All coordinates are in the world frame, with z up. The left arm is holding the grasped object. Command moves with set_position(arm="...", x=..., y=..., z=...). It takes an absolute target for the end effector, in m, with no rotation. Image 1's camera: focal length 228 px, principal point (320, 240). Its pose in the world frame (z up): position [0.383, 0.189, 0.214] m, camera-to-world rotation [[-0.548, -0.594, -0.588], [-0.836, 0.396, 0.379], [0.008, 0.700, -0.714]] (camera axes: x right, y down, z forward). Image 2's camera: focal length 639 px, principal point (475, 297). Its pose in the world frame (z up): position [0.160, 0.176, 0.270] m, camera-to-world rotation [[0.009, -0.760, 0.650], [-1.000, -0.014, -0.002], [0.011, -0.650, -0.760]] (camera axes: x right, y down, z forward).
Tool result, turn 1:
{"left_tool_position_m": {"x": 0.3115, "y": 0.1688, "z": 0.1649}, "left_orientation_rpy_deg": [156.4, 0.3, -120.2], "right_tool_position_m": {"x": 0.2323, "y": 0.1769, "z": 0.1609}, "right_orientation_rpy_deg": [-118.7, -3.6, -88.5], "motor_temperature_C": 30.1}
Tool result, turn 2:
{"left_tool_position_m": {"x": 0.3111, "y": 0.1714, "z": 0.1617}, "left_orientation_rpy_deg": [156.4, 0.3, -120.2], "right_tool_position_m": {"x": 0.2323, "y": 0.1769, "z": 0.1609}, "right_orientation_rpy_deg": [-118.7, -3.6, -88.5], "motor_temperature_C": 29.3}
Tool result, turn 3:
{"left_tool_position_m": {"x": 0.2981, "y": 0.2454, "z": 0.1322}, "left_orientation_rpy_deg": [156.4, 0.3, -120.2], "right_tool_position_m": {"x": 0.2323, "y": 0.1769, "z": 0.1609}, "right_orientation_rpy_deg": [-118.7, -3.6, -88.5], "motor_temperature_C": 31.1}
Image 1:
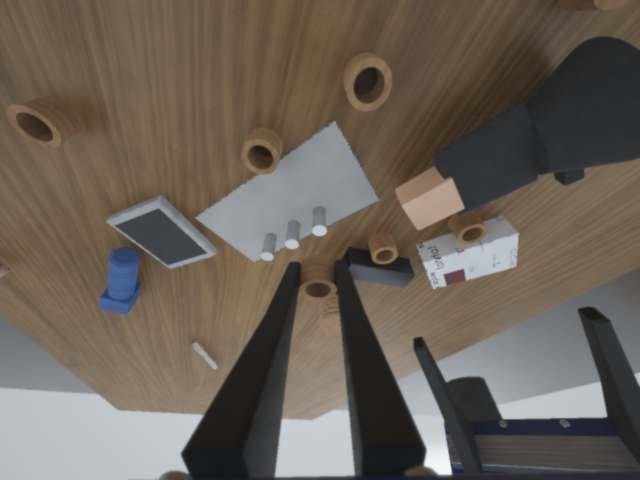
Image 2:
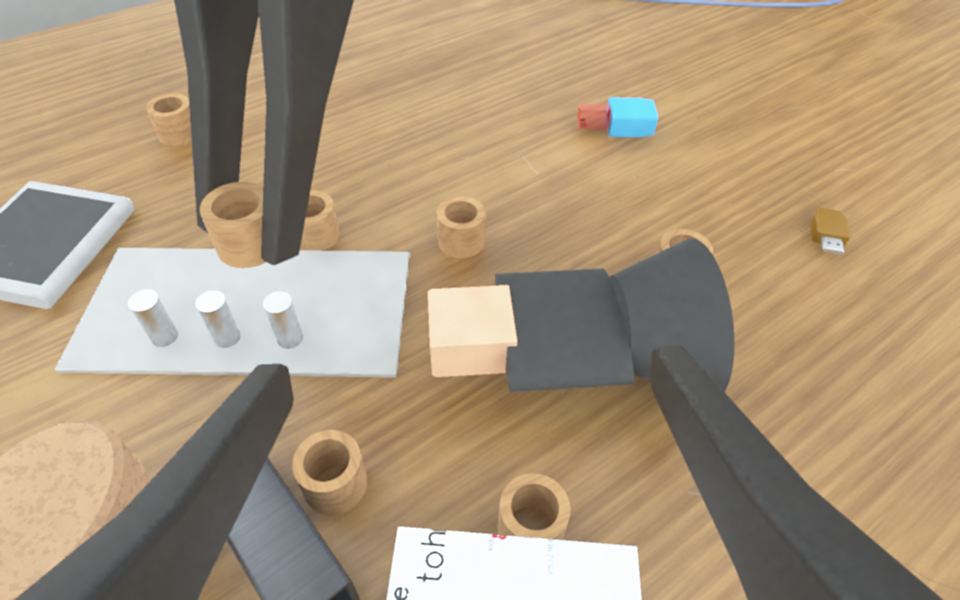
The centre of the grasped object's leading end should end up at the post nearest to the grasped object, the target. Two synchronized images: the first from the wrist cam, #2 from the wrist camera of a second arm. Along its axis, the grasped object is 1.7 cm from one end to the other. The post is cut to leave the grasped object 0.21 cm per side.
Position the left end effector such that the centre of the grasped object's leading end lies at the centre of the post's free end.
set_position(arm="left", x=0.2988, y=0.2435, z=0.1045)
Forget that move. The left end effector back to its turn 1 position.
set_position(arm="left", x=0.3115, y=0.1688, z=0.1649)
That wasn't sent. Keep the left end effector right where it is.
set_position(arm="left", x=0.2981, y=0.2454, z=0.1322)
